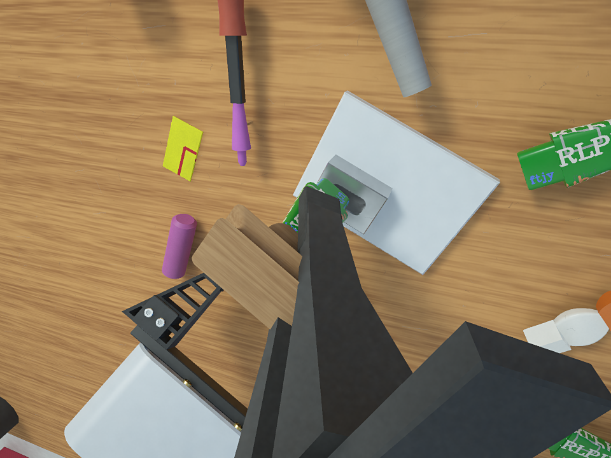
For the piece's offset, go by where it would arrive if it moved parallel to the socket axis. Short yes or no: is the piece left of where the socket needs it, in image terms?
Yes

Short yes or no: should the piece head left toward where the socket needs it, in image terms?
No

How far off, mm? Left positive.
5 mm

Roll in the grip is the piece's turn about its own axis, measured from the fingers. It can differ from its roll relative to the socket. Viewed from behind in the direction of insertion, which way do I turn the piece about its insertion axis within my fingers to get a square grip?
Anticlockwise

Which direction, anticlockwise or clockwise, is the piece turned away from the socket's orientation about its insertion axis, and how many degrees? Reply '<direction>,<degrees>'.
clockwise,11

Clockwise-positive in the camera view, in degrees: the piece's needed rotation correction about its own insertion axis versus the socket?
-11°

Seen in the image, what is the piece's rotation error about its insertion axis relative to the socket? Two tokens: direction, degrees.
clockwise 11

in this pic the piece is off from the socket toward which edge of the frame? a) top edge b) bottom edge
a

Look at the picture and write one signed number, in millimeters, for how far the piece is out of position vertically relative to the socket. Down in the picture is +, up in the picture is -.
-5 mm

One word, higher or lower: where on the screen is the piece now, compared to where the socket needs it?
higher
